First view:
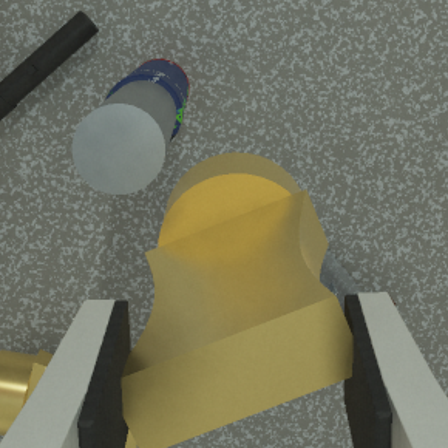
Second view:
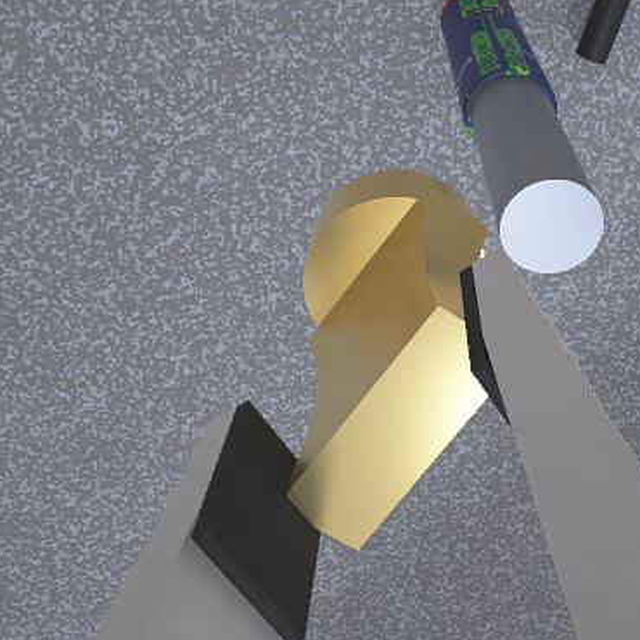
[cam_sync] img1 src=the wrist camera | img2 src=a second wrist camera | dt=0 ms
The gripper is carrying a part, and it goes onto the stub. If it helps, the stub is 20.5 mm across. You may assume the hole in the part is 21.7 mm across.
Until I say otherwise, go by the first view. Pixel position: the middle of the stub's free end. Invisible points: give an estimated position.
(118, 149)

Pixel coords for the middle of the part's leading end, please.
(236, 220)

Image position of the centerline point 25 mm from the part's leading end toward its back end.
(237, 269)

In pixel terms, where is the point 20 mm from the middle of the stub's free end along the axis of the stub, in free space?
(107, 166)

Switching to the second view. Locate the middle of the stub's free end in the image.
(552, 227)

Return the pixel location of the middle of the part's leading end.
(397, 249)

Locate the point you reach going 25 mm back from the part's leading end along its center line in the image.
(397, 308)

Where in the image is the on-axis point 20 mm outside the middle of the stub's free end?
(570, 278)

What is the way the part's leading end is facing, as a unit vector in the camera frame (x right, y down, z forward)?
[-0.15, -0.35, 0.92]

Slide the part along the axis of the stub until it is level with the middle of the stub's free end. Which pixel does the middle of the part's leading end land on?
(396, 234)

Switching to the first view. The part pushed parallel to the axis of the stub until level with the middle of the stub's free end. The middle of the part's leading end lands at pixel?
(235, 213)

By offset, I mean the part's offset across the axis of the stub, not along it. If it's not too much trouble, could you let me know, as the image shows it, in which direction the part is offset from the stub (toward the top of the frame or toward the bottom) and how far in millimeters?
Toward the bottom of the frame, 15 mm

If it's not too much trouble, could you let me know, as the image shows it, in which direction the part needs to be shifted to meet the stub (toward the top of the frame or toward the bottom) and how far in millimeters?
Toward the top of the frame, 15 mm

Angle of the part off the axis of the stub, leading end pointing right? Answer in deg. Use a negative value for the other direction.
2.0

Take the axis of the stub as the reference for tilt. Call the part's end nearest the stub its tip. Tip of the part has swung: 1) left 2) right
2

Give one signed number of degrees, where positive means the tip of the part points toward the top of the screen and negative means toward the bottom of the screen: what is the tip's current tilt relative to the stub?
5.9
